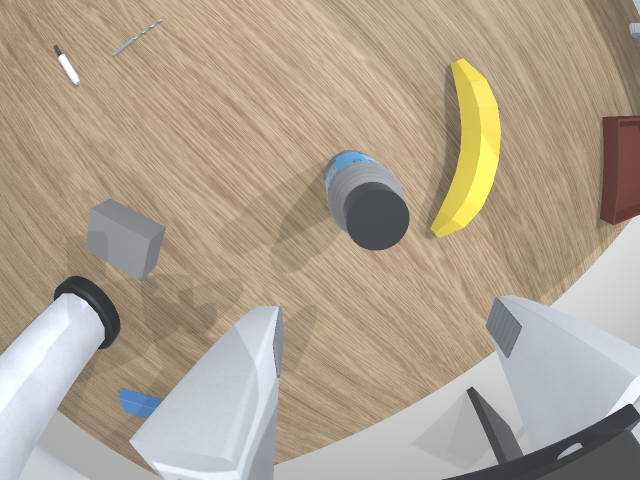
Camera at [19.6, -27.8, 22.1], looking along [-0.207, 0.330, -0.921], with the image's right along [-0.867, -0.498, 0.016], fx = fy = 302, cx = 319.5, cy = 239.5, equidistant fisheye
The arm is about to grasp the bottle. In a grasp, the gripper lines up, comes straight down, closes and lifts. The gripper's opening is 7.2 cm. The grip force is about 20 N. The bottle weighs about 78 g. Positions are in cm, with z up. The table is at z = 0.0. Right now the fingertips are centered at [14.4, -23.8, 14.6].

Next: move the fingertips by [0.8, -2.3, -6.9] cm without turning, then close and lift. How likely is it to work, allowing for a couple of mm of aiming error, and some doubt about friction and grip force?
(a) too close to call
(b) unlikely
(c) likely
c

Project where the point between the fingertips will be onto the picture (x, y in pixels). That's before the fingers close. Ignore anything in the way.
[376, 193]

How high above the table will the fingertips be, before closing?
7.7 cm

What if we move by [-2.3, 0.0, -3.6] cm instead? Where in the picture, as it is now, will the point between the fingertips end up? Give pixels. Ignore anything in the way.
[417, 289]

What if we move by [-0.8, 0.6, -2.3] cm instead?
[390, 303]

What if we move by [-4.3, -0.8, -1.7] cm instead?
[472, 315]

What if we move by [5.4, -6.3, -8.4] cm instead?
[334, 78]
